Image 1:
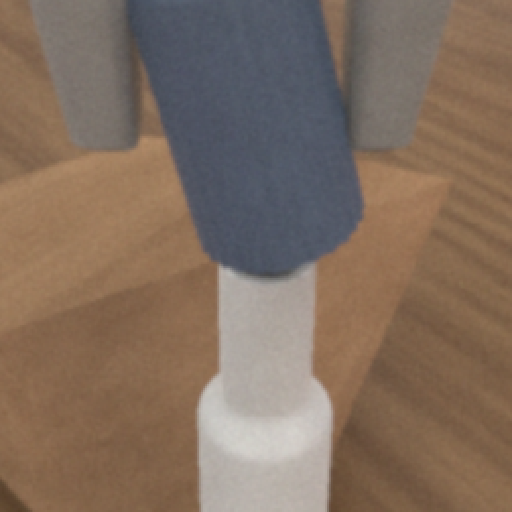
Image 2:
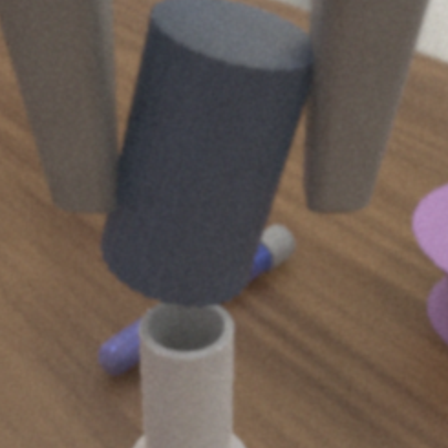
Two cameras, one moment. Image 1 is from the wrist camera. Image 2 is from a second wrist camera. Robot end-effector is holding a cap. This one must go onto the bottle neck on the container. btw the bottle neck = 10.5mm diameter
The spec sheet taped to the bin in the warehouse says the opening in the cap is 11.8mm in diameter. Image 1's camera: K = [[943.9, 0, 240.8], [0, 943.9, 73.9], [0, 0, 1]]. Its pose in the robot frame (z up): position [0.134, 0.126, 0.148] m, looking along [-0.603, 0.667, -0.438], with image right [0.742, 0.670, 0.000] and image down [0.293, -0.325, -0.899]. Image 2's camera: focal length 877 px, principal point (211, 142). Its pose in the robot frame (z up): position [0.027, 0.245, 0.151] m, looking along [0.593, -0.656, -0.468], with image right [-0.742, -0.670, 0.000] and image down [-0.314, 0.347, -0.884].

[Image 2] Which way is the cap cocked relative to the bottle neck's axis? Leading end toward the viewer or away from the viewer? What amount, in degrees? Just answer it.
1° away
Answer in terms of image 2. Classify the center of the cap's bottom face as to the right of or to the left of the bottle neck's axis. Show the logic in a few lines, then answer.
Leading end at (175, 257), bottle neck at (186, 325)
Gap along the axis ≈ 6.8 mm
Pushed straight on, it lands at (176, 305)
Its miss has a component of 9.3 px to the left
Scale that way ≈ 8.81 px/mm
Offset = 9.3 / 8.81 = 1.1 mm
Answer: left
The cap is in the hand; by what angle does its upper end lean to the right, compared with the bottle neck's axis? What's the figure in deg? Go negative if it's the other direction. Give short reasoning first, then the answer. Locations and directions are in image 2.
Leading end at (175, 257)
20 mm back along its center line: (218, 99)
If it were straight, that would be at (171, 94)
The difference has a component of 46.2 px to the right
At about 9.89 px/mm, that's 46.2 / 9.89 = 4.7 mm
Its upper end leans asin(4.7 / 20) = 14° that way, so its leading end points to the left
Answer: 14
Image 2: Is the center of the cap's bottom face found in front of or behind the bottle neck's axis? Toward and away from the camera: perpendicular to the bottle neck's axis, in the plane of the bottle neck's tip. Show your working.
Image 2: leading end at (175, 257), bottle neck at (186, 325)
Image 1: leading end at (281, 218), bottle neck at (267, 252)
Let g be the gap along the axis, d the offset away from image 2's camera, and s the offset to the right in image 2
s ≈ -1.1 mm
In image 2 it looks 7.5 mm out along the axis: 0.77 g + 0.64 d = 7.5
In image 1 it looks 3.4 mm out along the axis: 0.8 g - 0.59 d - 0.05 s = 3.4
Solving: g = 6.8 mm, d = 3.5 mm
Answer: behind
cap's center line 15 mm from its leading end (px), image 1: (246, 88)
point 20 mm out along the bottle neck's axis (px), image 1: (269, 85)
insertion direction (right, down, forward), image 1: [0.00, 0.90, 0.44]
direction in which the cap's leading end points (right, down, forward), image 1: [0.23, 0.88, 0.42]
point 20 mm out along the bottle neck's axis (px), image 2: (183, 170)
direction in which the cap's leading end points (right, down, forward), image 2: [-0.23, 0.86, 0.46]
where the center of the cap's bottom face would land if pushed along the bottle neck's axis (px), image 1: (279, 273)
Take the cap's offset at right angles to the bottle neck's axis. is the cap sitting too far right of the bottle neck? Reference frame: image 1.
yes
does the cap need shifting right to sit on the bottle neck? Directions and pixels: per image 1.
no
